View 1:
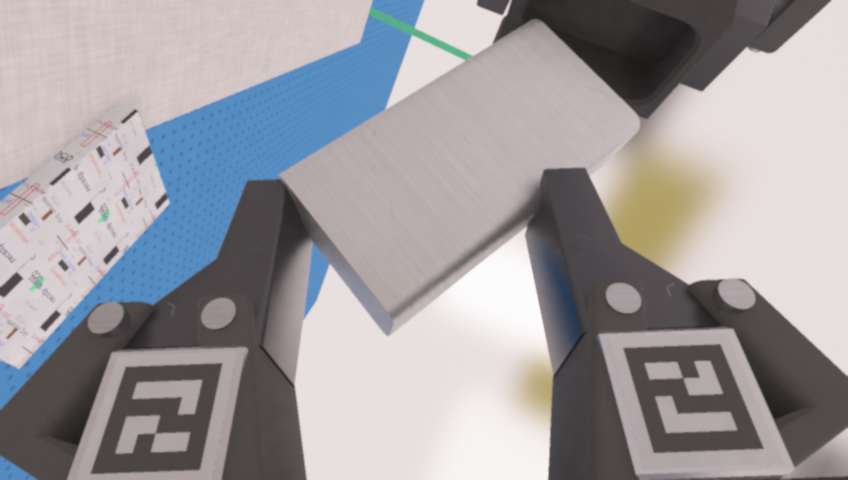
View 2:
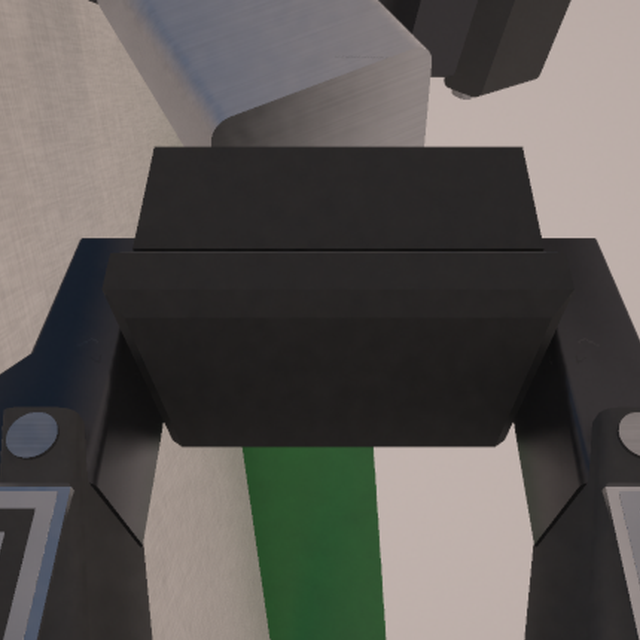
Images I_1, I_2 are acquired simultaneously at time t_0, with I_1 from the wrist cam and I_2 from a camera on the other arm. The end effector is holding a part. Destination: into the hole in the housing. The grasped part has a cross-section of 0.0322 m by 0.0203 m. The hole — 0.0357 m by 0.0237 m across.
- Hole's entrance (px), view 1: (594, 45)
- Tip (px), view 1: (566, 97)
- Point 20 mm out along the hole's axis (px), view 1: (570, 112)
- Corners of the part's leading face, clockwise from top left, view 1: (532, 12), (646, 123), (596, 172), (504, 77)
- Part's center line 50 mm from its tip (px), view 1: (386, 224)
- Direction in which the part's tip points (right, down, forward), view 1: [0.77, -0.57, 0.30]
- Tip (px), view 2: (328, 144)
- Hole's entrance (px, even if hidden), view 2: (338, 234)
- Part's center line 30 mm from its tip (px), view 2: (241, 31)
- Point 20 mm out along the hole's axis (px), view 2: (338, 132)
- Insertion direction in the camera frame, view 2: [0.00, 0.84, -0.54]
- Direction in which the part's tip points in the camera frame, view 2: [0.47, 0.74, -0.47]
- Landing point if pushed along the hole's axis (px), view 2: (327, 216)
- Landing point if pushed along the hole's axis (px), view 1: (582, 54)
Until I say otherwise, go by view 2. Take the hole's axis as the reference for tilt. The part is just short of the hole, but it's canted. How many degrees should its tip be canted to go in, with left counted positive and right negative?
+28°
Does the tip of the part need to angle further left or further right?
Further left
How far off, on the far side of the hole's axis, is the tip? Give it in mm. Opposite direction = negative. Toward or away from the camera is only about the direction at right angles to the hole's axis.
-3.2
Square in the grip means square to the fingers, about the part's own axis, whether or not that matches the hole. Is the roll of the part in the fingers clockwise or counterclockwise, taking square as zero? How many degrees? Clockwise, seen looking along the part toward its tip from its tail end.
Clockwise, 12°
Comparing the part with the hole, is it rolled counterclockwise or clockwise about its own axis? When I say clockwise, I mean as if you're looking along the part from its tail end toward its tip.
Clockwise
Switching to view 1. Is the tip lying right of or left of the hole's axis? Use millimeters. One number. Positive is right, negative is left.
-1.9
